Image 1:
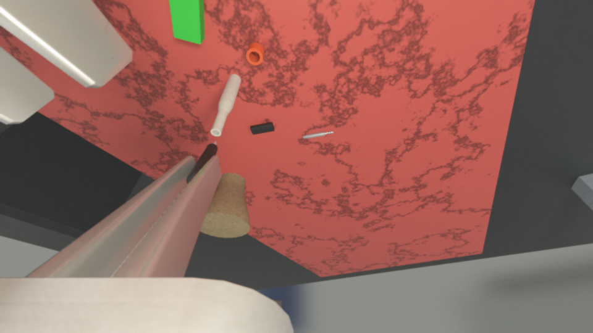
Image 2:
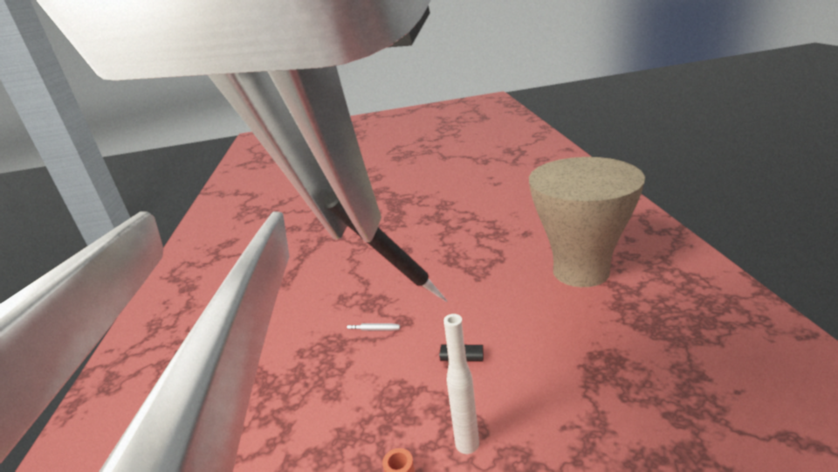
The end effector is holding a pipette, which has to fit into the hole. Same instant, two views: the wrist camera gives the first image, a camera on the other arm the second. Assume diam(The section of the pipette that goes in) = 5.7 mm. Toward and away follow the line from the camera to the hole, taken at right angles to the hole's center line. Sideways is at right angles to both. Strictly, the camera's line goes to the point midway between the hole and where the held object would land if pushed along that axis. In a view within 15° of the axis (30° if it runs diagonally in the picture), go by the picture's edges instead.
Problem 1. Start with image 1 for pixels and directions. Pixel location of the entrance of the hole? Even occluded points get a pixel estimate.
(215, 132)

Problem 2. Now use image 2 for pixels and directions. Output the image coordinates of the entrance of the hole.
(452, 319)

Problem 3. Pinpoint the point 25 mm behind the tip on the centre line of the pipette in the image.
(425, 282)

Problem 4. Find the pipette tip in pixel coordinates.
(446, 301)

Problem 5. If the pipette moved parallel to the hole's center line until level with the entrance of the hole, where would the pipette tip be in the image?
(448, 318)

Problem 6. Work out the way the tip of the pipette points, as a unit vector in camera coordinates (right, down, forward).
[0.49, 0.50, 0.71]

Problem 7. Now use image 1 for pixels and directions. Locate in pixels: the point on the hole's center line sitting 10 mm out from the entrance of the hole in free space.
(213, 139)

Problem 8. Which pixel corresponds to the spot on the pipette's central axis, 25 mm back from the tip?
(212, 147)

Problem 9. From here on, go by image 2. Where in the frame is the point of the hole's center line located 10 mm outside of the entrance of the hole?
(451, 306)

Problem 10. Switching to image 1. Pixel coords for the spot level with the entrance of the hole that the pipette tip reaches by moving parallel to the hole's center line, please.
(218, 133)

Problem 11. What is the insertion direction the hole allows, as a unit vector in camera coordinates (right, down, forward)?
[0.00, -0.76, 0.65]

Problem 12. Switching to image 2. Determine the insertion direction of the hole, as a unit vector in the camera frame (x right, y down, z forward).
[0.13, 0.87, 0.48]

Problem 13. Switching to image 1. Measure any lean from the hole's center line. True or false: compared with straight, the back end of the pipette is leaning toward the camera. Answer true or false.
true

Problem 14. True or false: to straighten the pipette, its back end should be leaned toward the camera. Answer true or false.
false

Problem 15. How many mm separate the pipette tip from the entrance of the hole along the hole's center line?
12.2 mm

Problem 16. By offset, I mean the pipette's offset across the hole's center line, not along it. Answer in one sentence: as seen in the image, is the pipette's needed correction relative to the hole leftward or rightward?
Its needed correction is leftward.

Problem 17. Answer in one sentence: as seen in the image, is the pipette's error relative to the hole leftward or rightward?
Its error is rightward.

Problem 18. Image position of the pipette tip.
(216, 141)

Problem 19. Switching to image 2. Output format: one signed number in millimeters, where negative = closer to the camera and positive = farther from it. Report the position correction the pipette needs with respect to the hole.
-2.0
